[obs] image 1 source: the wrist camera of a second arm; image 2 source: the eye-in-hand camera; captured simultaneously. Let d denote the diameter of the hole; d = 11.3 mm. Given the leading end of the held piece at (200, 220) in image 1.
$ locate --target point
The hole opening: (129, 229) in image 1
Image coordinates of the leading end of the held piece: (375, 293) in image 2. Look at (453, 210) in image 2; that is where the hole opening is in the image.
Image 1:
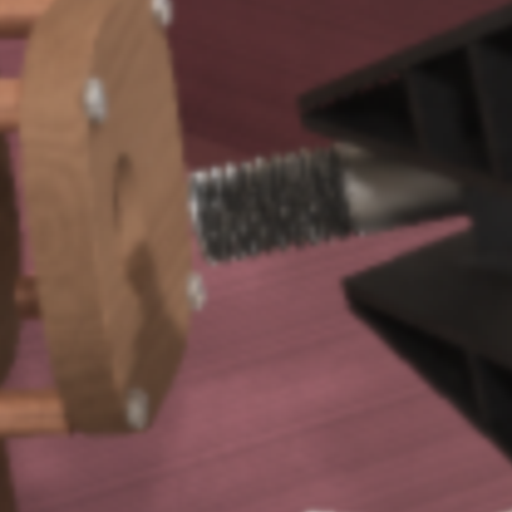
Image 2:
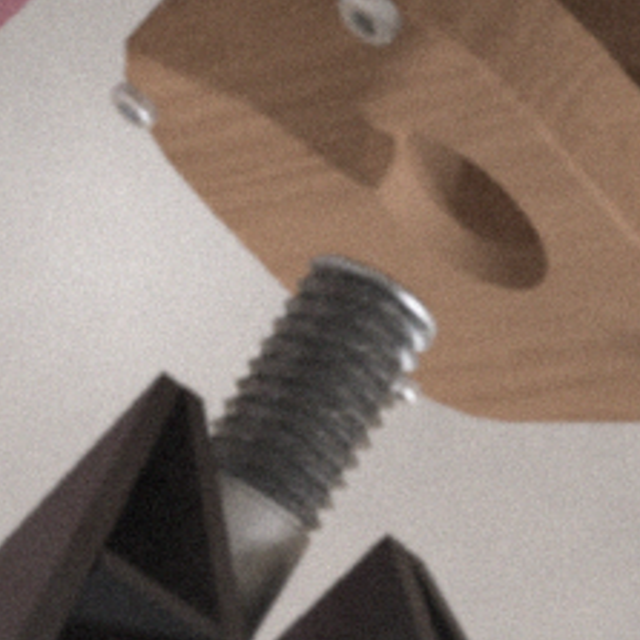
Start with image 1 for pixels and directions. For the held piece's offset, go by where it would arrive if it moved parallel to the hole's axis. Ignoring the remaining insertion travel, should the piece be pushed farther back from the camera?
No.
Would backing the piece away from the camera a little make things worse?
Yes
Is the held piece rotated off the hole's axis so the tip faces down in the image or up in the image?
Down
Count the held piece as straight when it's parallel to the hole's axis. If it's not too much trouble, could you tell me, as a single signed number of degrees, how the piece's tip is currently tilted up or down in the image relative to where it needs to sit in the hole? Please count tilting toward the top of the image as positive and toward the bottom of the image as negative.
-9°
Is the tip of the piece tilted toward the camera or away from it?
away
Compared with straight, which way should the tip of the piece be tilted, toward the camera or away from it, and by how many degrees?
Toward the camera, 3°
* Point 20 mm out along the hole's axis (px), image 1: (316, 222)
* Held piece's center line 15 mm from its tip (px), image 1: (337, 192)
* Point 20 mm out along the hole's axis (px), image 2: (268, 430)
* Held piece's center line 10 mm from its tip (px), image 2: (300, 417)
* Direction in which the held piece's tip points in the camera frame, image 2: [0.51, -0.84, 0.18]
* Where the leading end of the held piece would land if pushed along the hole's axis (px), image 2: (442, 214)
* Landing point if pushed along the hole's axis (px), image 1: (132, 223)
